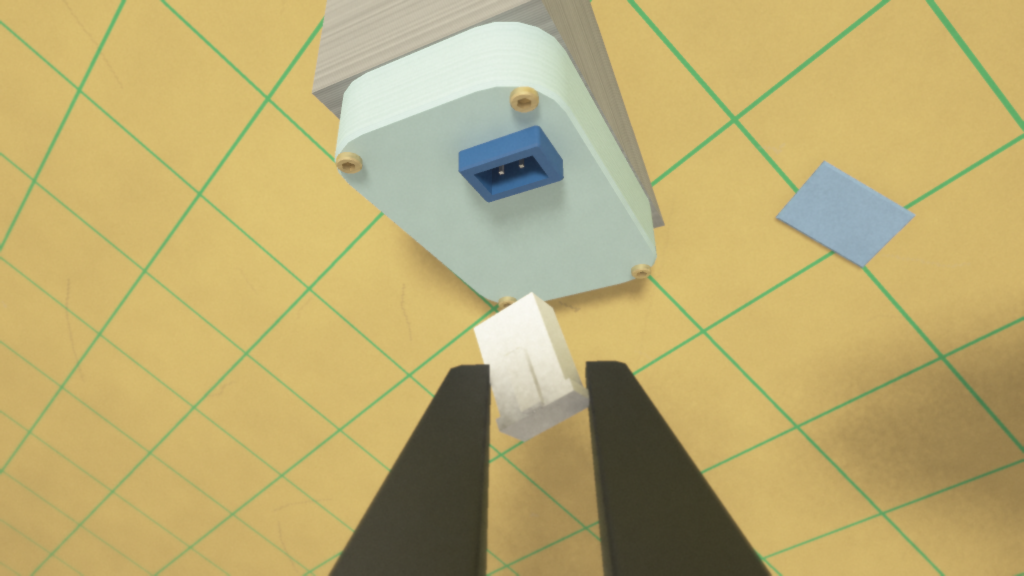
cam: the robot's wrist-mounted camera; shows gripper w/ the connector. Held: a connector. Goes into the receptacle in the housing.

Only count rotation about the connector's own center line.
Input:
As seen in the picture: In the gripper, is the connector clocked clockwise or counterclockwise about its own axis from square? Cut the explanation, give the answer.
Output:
Counterclockwise

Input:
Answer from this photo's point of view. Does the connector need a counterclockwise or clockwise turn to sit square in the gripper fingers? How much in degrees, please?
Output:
30 deg clockwise

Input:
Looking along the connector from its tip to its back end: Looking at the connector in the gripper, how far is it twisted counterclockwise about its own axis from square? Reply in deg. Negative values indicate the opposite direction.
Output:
-30

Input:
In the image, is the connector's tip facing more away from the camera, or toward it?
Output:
Away
